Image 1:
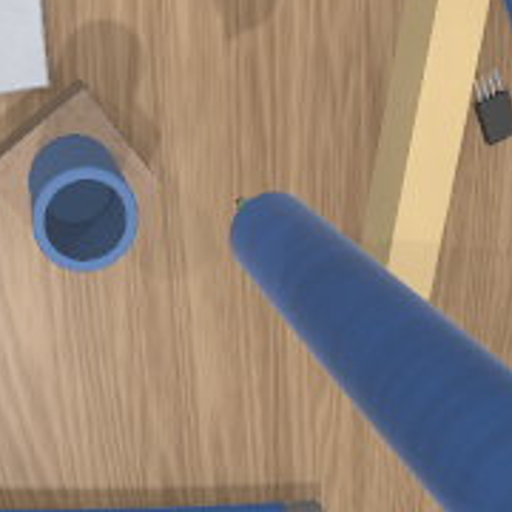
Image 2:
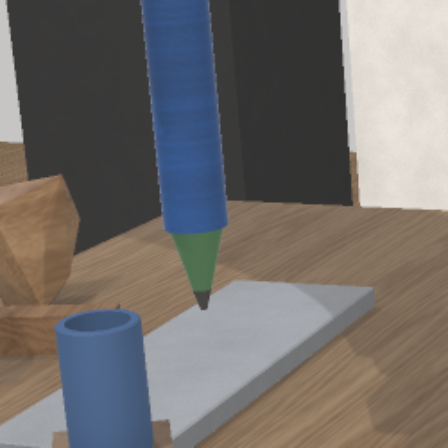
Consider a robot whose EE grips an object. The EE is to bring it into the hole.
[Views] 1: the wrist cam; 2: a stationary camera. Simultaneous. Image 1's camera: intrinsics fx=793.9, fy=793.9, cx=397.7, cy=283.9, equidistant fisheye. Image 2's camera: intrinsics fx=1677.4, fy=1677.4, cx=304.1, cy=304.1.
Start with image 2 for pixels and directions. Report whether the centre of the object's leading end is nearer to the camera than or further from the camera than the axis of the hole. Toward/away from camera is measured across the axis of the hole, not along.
nearer
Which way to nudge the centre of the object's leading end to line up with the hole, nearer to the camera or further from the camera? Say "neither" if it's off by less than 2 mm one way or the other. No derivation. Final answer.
further
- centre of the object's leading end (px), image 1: (239, 201)
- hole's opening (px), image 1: (85, 220)
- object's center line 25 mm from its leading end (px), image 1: (280, 242)
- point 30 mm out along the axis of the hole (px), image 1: (103, 276)
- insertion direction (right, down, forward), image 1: [-0.45, -0.36, 0.82]
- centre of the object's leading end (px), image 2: (204, 309)
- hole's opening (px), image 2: (97, 321)
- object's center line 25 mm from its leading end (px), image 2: (194, 206)
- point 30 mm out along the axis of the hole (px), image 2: (84, 202)
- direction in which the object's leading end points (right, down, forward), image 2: [0.07, 0.96, 0.28]
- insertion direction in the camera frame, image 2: [0.07, 0.96, 0.28]
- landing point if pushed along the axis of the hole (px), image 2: (205, 328)
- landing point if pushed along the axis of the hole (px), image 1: (233, 195)
